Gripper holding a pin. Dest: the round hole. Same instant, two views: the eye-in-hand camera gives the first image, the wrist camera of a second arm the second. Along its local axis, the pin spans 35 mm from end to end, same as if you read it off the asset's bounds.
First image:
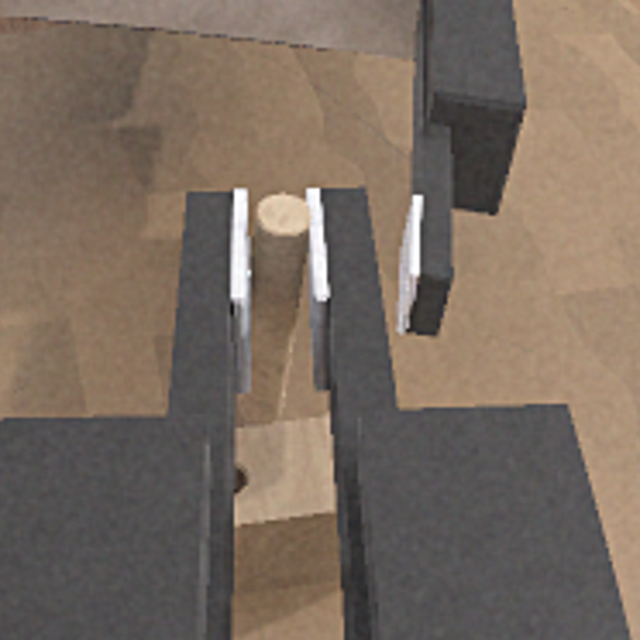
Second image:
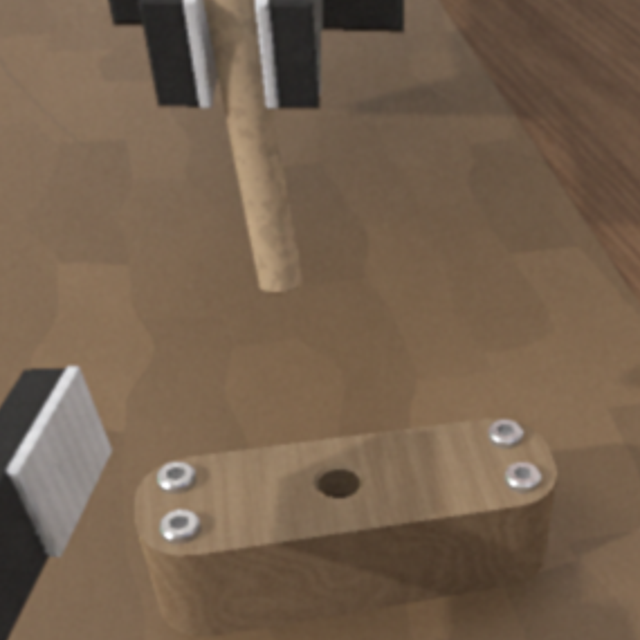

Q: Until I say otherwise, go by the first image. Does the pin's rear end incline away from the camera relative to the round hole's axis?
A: no

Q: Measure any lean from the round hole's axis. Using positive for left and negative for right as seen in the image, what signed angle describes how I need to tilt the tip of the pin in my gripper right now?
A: -5°

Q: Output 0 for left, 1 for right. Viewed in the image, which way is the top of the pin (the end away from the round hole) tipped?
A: 1

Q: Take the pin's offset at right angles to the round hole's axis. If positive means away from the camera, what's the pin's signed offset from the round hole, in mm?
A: -10.4 mm

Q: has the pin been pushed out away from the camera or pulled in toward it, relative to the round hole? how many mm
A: pulled in toward the camera, 10.4 mm

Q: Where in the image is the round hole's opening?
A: (225, 478)

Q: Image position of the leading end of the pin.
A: (260, 407)

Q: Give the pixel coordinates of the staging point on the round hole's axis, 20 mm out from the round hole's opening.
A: (217, 376)

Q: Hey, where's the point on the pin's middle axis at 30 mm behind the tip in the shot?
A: (280, 246)

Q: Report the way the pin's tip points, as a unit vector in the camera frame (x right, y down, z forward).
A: [-0.05, 0.55, 0.83]

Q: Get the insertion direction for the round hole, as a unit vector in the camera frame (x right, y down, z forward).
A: [0.04, 0.74, 0.68]

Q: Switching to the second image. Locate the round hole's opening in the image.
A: (339, 480)

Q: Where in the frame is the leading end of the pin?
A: (281, 286)

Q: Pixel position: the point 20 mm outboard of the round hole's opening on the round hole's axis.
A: (330, 362)

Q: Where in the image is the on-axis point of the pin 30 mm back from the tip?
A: (231, 18)

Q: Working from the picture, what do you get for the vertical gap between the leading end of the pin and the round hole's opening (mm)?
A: 24.3 mm

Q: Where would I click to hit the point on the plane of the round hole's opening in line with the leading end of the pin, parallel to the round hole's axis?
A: (298, 432)

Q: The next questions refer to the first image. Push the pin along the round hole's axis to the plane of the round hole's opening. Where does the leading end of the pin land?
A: (266, 533)

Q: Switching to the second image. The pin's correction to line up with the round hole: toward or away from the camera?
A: Toward

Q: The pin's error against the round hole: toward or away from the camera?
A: Away
